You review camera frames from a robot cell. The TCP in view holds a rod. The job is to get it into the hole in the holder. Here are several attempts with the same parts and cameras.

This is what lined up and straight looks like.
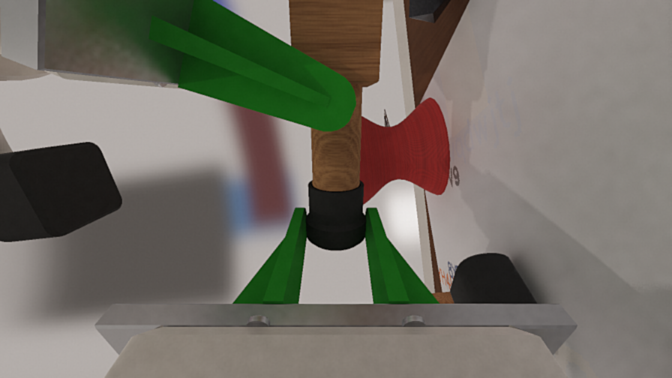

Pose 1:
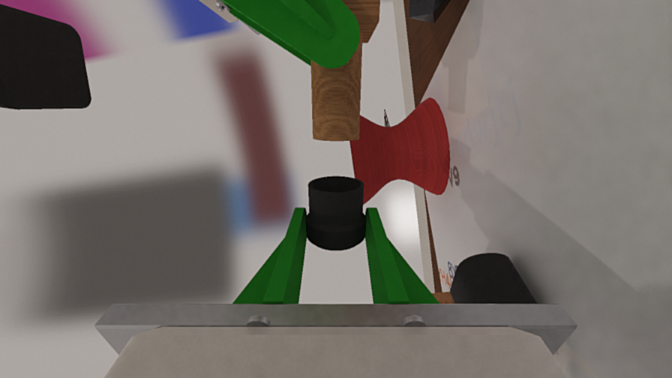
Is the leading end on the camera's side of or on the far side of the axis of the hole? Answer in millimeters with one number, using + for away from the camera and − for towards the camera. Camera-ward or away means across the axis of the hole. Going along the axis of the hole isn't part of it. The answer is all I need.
6.6
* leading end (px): [335, 138]

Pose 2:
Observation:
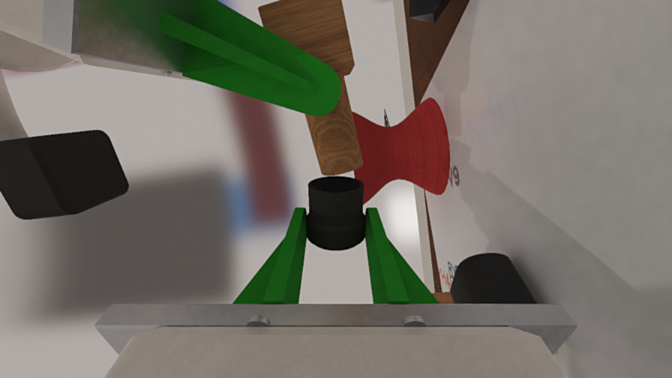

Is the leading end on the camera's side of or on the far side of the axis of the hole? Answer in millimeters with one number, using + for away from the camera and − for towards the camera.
10.8
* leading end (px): [342, 167]

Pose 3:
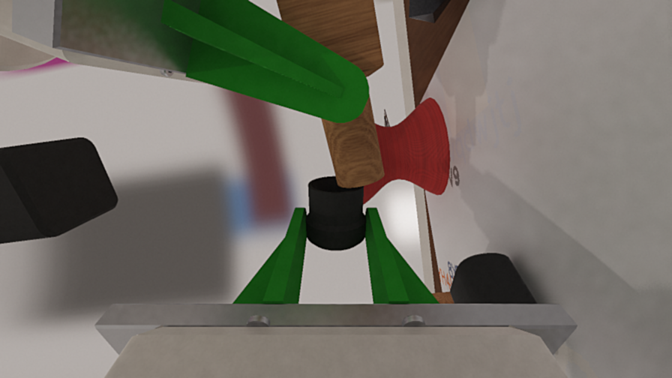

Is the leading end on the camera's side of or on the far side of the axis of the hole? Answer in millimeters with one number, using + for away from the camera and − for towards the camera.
0.0
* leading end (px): [360, 178]

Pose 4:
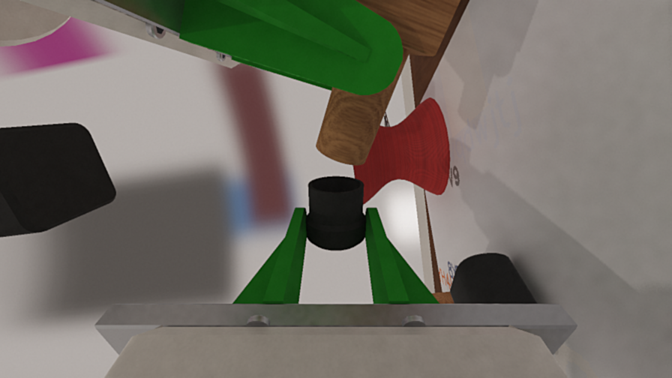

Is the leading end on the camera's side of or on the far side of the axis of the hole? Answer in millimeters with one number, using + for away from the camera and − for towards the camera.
-5.8
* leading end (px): [340, 152]

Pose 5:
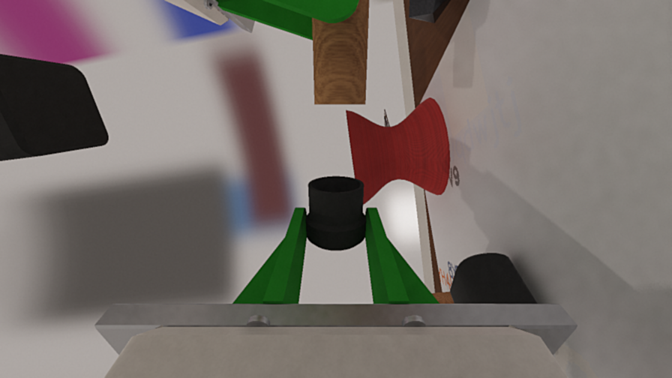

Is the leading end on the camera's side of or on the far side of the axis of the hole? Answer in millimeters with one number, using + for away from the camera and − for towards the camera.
1.4
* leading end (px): [339, 104]

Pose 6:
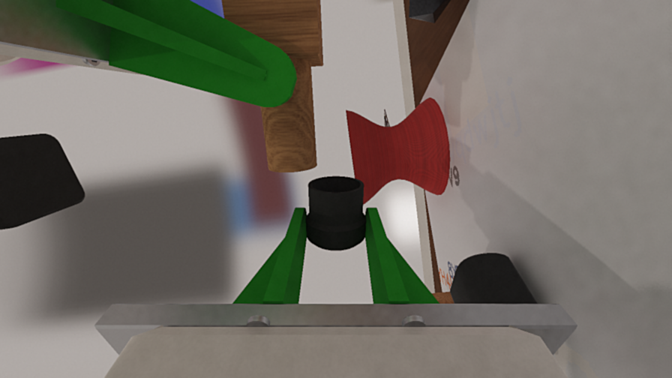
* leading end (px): [293, 166]

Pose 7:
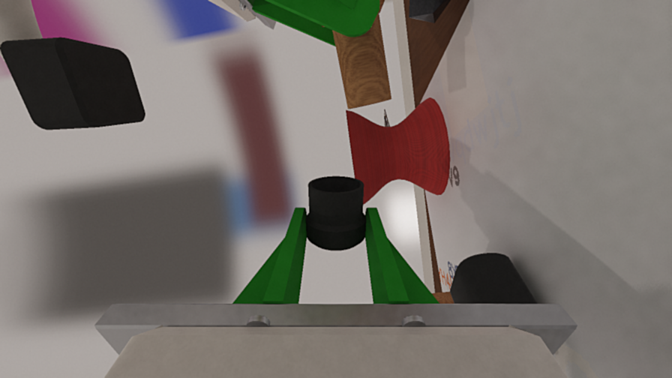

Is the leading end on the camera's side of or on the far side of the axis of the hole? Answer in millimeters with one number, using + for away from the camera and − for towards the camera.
17.7
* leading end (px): [369, 104]
